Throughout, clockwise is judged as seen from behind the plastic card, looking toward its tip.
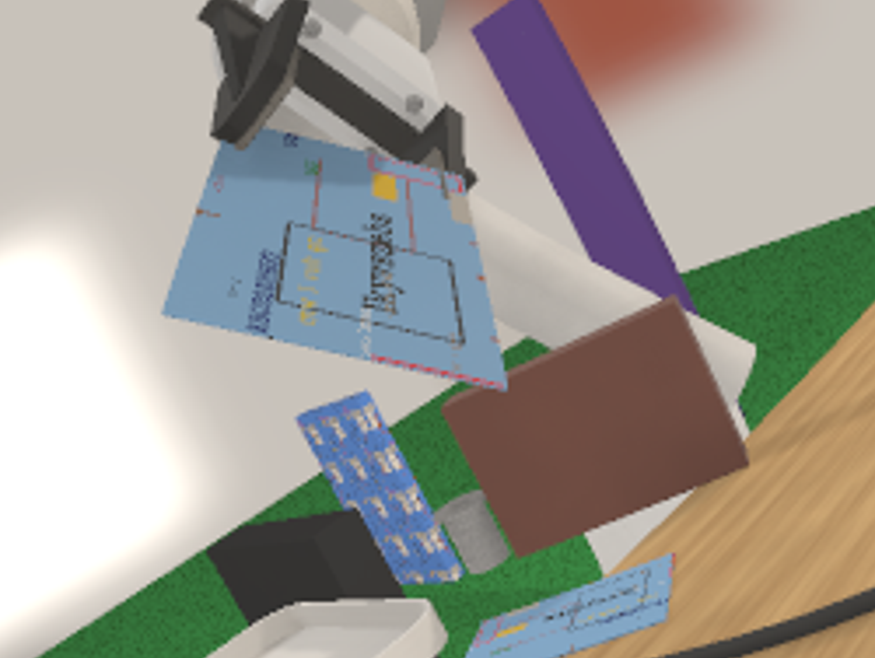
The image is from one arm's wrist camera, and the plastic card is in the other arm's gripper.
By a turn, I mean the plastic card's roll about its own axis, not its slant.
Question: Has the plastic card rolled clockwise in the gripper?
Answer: yes
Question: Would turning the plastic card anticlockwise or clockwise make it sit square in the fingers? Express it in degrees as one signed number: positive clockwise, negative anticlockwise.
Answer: -23
